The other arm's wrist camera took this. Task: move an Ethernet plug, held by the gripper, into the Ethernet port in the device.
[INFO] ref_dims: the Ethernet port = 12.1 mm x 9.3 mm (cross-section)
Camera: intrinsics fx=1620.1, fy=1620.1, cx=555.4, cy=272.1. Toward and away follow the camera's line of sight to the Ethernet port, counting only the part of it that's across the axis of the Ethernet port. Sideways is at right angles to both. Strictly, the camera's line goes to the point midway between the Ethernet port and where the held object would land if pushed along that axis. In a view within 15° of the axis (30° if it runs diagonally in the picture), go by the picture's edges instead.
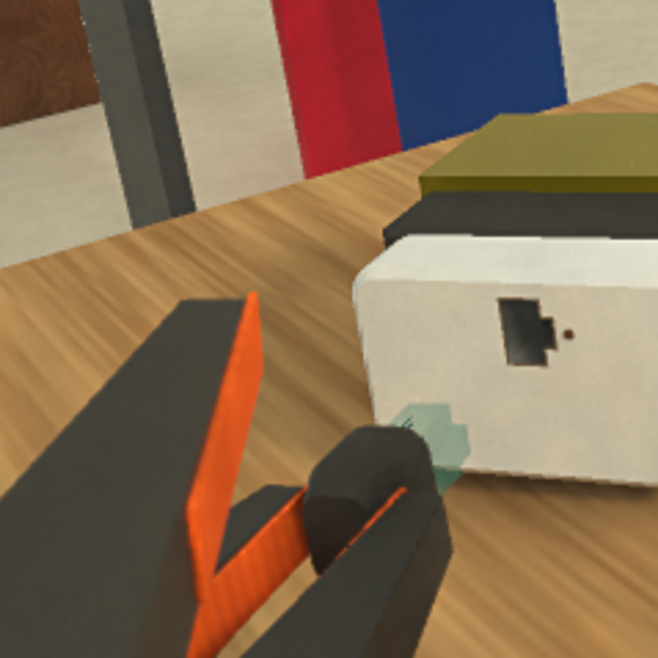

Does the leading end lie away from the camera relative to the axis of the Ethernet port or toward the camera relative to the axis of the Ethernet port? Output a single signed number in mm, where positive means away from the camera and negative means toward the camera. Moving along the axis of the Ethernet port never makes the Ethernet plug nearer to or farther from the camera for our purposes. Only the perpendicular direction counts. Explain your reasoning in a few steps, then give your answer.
Leading end at (436, 437), Ethernet port at (523, 332)
Gap along the axis ≈ 39.0 mm
Pushed straight in, it lands at (533, 330)
Its miss has a component of 8.5 px toward the camera
Scale that way ≈ 4.8 px/mm
Offset = 8.5 / 4.8 = 1.8 mm
=> -1.8
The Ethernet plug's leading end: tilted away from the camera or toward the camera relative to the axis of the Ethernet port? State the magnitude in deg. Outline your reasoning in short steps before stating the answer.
Leading end at (436, 437)
30 mm back along its center line: (349, 532)
If it were straight, that would be at (340, 541)
The difference has a component of 11.9 px toward the camera
At about 5.44 px/mm, that's 11.9 / 5.44 = 2.2 mm
Its back end leans asin(2.2 / 30) = 4° that way, so its leading end points away from the camera
=> Away, 4°
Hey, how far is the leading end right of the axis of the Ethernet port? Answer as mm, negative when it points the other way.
1.2
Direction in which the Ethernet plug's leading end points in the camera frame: [0.33, -0.34, 0.88]
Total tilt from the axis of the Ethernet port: 4°
